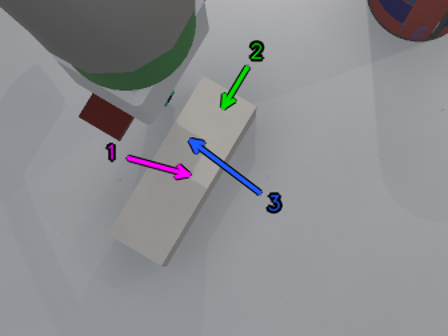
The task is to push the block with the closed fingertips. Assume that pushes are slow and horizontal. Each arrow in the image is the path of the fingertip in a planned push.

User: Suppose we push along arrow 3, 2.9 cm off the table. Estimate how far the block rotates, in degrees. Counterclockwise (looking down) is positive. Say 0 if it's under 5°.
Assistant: 26
